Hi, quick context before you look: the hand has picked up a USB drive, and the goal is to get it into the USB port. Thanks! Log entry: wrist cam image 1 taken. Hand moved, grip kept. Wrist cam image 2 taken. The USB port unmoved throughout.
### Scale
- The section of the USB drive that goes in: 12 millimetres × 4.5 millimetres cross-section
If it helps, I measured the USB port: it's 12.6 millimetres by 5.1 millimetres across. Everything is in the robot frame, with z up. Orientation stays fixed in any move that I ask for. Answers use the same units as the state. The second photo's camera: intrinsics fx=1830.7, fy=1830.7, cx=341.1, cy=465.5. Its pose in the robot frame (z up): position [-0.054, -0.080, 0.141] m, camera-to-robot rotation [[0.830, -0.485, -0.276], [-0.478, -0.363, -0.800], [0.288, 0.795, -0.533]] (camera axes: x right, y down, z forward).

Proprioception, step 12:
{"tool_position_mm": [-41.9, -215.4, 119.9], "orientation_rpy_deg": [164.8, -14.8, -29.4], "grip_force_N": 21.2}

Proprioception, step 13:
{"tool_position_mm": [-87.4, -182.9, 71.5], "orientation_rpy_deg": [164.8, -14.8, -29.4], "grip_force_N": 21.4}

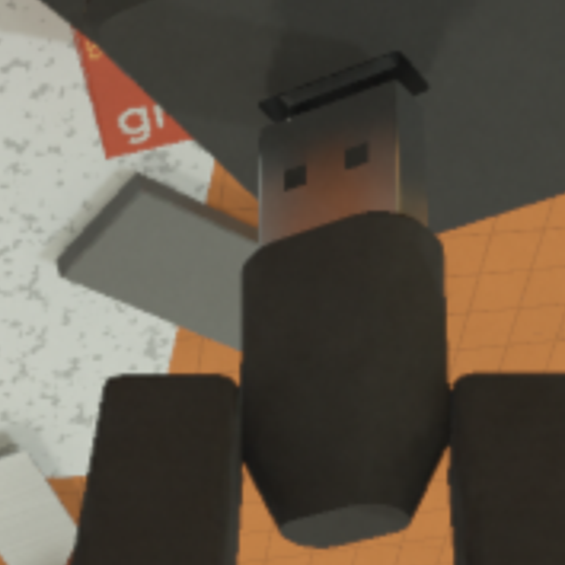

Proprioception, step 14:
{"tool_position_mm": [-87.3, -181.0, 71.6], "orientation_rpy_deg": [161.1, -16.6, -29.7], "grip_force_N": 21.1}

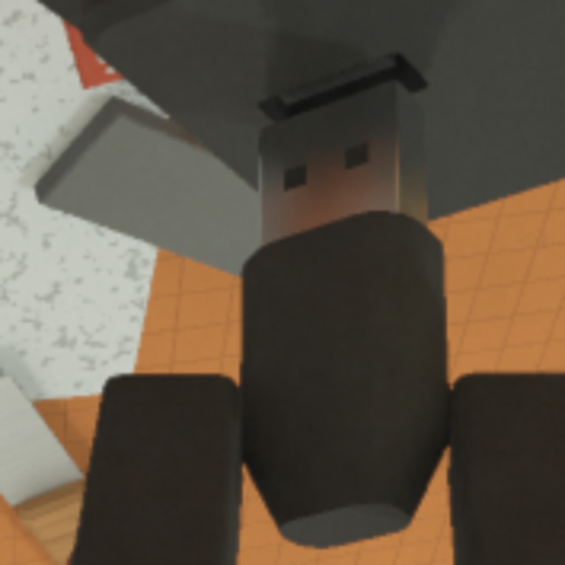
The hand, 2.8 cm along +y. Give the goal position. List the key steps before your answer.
Now at [-87.3, -181.0, 71.6]
Move by [0.0, 28.0, 0.0]
x: -87.3 + 0.0 = -87.3
y: -181.0 + 28.0 = -153.0
z: 71.6 + 0.0 = 71.6
So: [-87.3, -153.0, 71.6]
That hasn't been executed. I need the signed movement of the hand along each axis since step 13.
[0.1, 1.9, 0.1]
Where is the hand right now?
[-87.3, -181.0, 71.6]
